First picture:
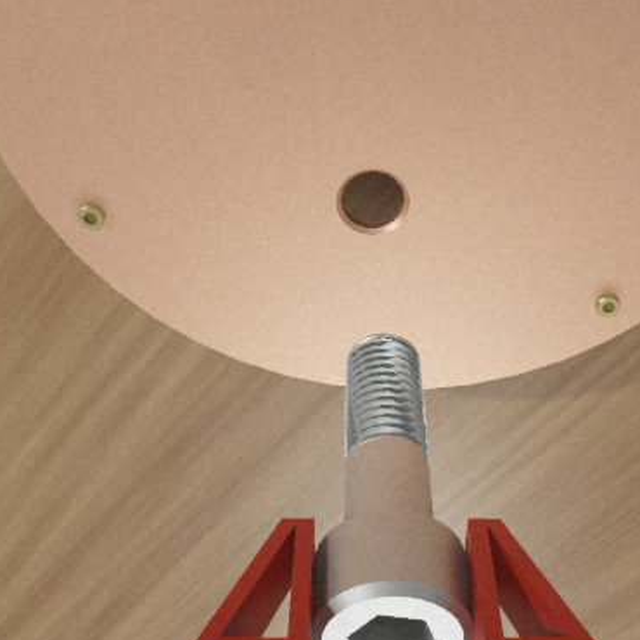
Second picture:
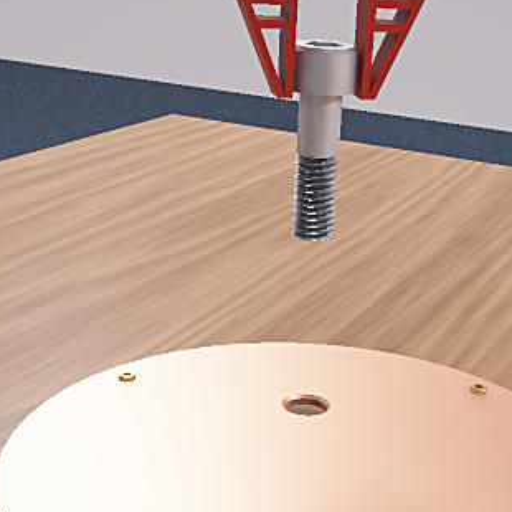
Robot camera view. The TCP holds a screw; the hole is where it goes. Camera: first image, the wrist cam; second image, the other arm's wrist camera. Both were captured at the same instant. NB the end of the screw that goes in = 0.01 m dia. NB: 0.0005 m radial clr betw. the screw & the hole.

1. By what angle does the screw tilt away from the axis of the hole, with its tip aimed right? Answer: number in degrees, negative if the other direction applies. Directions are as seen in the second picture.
0

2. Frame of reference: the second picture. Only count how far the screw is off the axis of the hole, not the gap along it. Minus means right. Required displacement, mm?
-1.0 mm

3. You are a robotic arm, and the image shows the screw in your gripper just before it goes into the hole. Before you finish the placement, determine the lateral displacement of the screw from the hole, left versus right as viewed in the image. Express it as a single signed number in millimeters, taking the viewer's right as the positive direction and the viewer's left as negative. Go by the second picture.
-1.0 mm
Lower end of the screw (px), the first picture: [383, 361]
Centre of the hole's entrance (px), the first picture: [372, 202]
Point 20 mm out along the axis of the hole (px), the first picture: [374, 263]
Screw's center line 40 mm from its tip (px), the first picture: [391, 609]
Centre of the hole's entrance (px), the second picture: [305, 404]
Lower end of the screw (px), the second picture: [312, 236]
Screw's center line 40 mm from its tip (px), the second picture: [323, 62]
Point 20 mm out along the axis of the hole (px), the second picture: [310, 331]
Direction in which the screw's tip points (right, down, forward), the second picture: [-0.05, 0.91, 0.42]
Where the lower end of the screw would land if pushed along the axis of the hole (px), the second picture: [302, 404]
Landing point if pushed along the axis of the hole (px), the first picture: [378, 204]
